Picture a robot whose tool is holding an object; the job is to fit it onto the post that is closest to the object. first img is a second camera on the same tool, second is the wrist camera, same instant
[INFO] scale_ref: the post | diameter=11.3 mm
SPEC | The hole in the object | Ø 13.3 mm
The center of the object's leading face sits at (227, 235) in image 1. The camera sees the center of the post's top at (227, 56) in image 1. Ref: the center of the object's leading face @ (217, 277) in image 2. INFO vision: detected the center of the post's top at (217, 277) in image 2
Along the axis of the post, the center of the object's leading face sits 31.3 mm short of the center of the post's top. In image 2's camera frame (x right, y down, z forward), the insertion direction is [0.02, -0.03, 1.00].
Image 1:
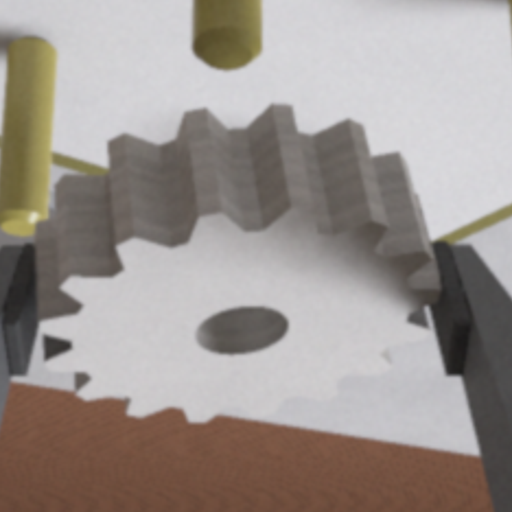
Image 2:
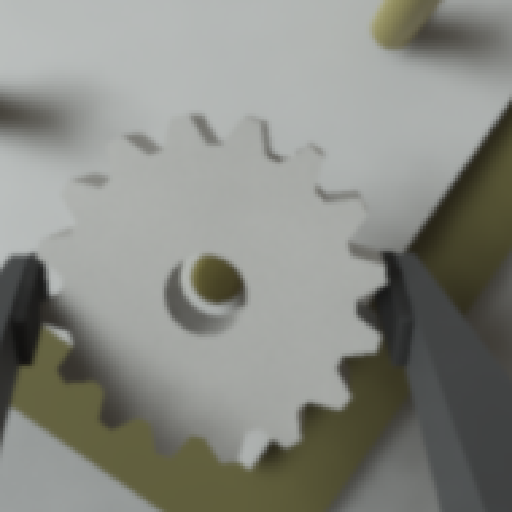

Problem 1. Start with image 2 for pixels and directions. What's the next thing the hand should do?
Tilt the object's rear end 7.2 degrees right and 10.9 degrees toward the top of the picture, pivoting on its leading end. Shift the object 0.8 mm toward the top of the picture. Then push it straight on.
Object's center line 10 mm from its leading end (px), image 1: (236, 292)
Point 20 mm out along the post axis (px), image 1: (226, 169)
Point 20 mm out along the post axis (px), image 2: (218, 275)
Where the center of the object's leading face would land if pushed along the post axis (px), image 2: (216, 280)
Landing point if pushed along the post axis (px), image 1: (227, 53)
